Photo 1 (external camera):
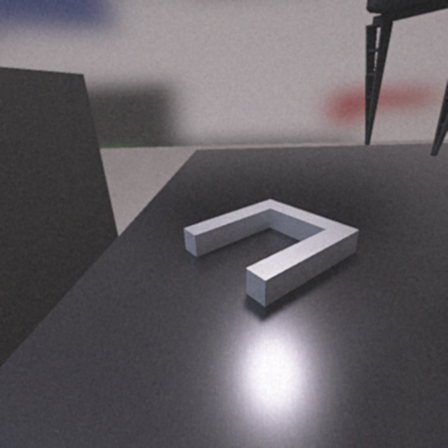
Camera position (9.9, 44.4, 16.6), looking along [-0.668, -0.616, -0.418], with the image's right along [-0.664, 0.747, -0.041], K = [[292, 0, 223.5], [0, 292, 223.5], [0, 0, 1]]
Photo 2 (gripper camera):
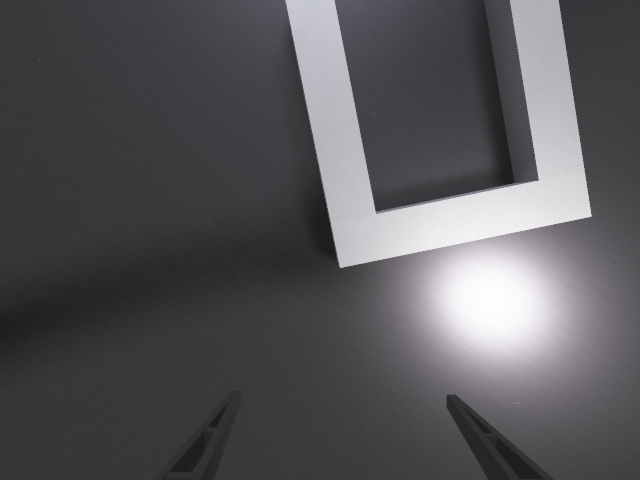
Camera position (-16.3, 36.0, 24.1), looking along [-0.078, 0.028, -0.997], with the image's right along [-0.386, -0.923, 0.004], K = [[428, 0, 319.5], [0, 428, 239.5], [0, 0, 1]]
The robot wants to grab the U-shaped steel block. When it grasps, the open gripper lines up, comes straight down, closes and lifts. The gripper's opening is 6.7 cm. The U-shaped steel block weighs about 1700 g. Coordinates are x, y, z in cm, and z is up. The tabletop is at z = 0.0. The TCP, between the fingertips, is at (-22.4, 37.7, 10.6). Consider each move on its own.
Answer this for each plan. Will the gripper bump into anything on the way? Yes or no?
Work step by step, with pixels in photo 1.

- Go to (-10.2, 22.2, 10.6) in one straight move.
Path of the gripper's tip: (396, 149) to (195, 155)
Height above the table: 10.6 cm to 10.6 cm
Nothing is in the way.
Answer: No

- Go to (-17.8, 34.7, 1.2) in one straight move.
Path of the gripper's tip: (396, 149) to (335, 244)
Height above the table: 10.6 cm to 1.2 cm
After 9.3 cm, a finger hits the U-shaped steel block at (319, 219).
Answer: Yes

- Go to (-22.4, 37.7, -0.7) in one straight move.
Path of the gripper's tip: (396, 149) to (376, 251)
Height above the table: 10.6 cm to -0.7 cm
After 10.7 cm, a finger hits the table at (351, 234).
Answer: Yes

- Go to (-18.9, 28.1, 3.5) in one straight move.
Path of the gripper's tip: (396, 149) to (286, 207)
Height above the table: 10.6 cm to 3.5 cm
Nothing is in the way.
Answer: No

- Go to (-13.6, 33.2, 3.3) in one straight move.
Path of the gripper's tip: (396, 149) to (305, 237)
Height above the table: 10.6 cm to 3.3 cm
Nothing is in the way.
Answer: No
